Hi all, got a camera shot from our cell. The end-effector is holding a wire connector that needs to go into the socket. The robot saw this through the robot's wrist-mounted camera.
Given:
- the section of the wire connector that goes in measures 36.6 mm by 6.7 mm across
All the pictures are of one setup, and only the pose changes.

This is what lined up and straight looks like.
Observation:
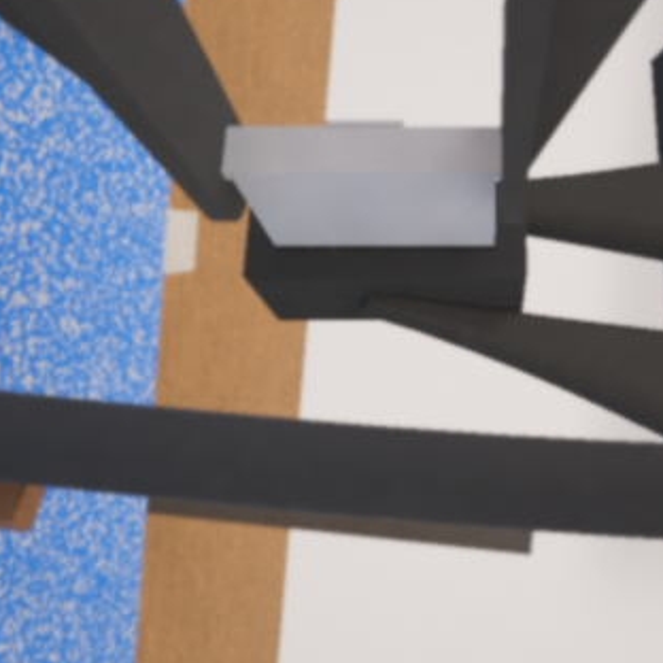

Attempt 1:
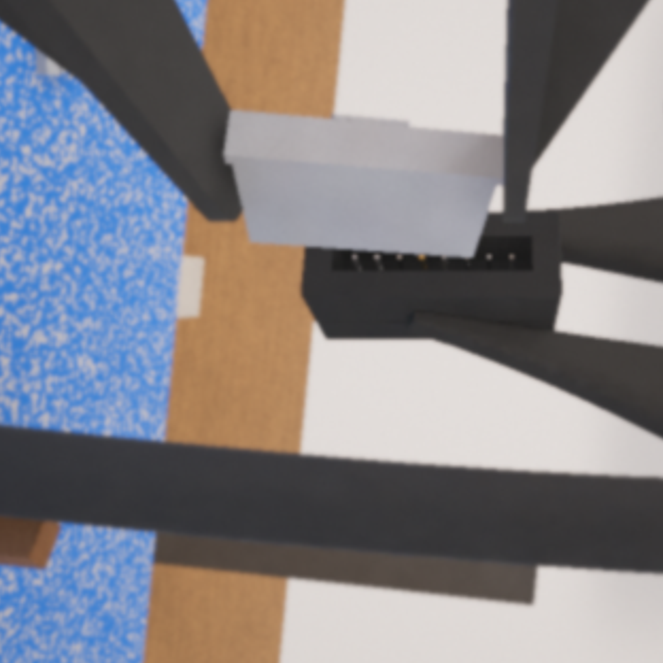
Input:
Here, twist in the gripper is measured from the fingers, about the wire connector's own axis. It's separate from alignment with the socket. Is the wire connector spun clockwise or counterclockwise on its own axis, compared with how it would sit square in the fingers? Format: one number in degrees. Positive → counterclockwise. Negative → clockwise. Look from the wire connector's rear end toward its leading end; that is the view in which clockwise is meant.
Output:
0
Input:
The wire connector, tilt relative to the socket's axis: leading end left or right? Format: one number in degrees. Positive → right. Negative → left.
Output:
-9
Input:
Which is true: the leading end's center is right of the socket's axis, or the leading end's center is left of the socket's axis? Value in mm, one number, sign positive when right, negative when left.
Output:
-10.8
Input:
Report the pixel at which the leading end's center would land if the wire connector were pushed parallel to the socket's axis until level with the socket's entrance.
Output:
(375, 266)

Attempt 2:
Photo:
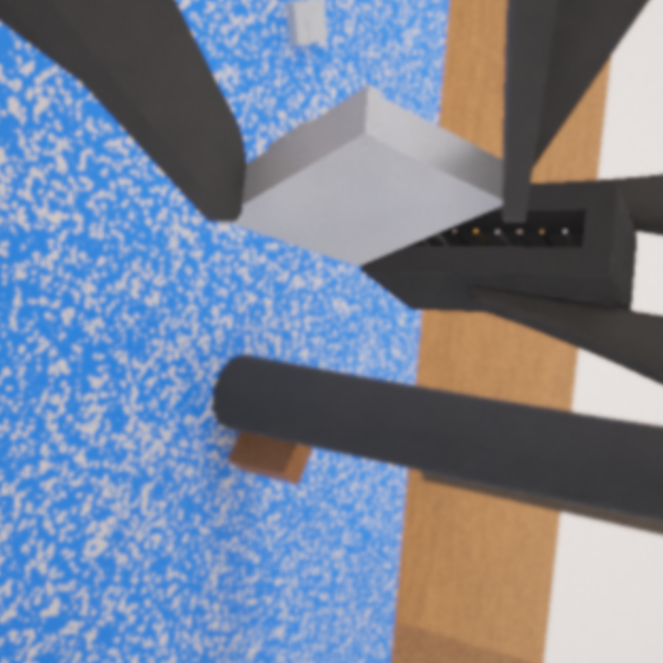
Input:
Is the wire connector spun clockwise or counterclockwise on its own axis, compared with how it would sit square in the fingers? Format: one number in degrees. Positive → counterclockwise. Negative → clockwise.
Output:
-1
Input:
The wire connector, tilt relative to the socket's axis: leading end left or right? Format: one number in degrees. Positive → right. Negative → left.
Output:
27
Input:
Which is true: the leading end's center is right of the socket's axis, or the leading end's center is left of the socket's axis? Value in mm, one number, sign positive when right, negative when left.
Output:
-4.4
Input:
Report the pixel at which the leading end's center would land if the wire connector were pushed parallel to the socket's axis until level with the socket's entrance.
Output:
(460, 254)

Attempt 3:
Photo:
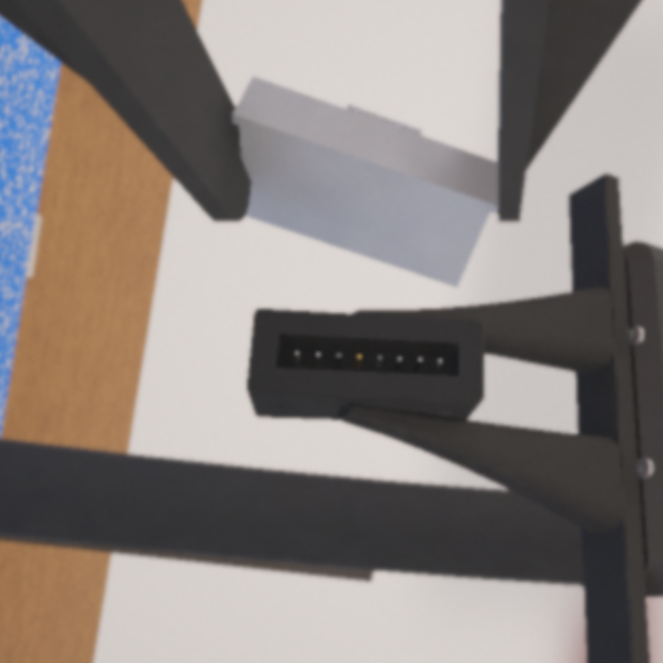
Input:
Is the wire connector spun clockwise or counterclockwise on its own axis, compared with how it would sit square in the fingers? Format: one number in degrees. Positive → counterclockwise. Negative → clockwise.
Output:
-14
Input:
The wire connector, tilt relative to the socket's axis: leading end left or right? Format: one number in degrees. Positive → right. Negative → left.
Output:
-2
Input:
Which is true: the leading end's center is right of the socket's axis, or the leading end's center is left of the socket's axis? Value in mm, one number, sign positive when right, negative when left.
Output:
-5.3
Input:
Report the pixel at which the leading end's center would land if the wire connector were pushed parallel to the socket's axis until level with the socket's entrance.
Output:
(351, 308)

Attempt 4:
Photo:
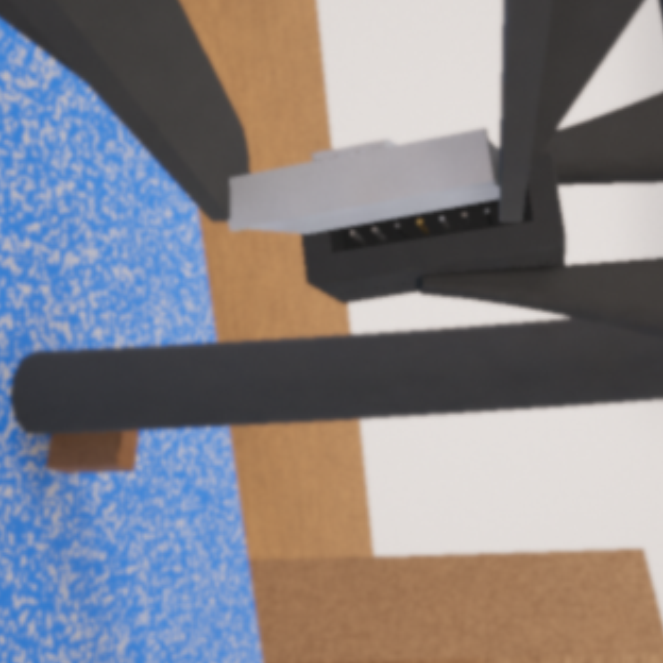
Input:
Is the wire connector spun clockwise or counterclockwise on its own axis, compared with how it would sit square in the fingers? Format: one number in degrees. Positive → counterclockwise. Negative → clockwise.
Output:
10
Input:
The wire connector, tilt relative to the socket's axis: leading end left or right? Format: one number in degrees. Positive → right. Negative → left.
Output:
5
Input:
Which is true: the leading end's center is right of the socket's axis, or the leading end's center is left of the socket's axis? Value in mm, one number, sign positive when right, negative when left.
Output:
-2.6
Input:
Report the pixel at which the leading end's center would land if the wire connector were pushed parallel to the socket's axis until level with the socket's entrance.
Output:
(415, 211)

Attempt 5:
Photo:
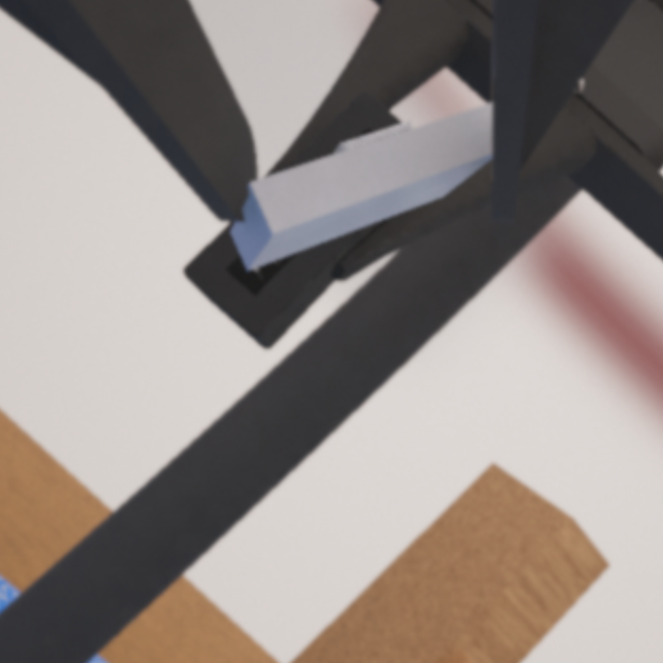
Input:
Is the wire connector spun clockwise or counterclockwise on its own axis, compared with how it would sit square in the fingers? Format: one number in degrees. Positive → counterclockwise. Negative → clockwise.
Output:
27
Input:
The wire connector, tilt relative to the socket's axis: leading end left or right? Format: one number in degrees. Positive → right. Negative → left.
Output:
-14
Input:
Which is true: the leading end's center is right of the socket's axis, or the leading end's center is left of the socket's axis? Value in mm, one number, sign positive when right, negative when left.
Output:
5.3
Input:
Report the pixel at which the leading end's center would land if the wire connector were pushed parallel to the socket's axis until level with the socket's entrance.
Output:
(342, 230)

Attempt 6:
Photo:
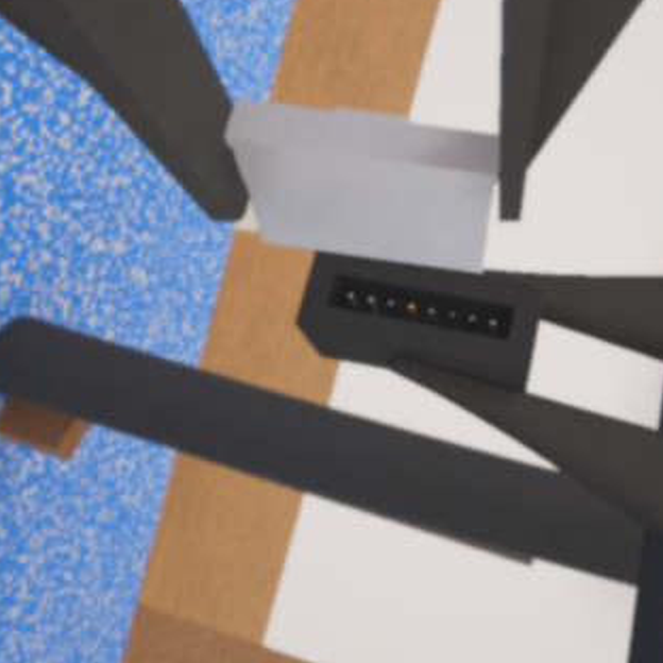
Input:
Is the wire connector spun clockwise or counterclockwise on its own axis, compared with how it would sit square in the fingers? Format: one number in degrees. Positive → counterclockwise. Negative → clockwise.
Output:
-7
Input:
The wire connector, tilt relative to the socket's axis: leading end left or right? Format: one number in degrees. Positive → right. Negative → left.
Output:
-6
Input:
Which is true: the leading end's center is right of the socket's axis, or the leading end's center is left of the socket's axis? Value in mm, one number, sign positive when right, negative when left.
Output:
-4.4
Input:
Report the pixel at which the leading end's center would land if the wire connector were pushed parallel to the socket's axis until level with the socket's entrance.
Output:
(395, 297)

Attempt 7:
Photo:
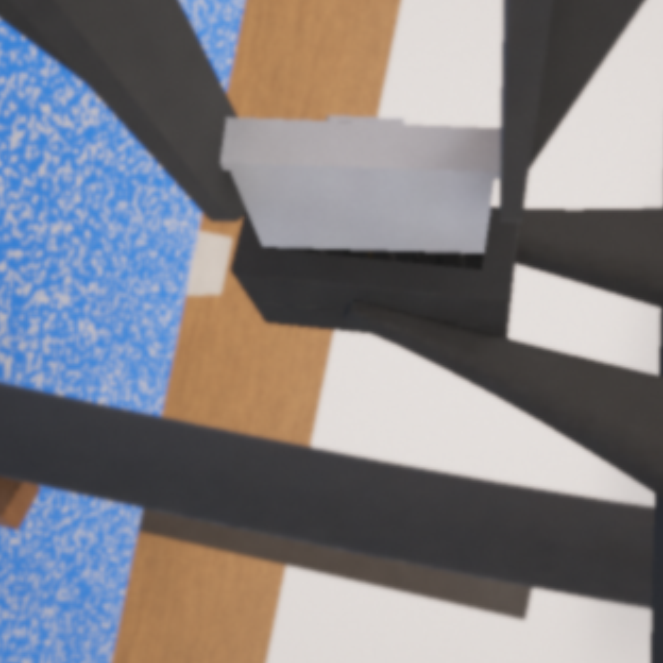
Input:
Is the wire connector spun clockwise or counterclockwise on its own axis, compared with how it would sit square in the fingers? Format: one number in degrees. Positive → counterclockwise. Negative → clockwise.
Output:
0
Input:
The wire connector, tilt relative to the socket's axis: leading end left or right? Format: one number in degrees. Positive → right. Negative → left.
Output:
-3
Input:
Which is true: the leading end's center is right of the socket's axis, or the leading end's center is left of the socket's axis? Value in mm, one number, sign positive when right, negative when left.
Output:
0.1
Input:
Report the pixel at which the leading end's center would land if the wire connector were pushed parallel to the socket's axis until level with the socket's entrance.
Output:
(377, 240)
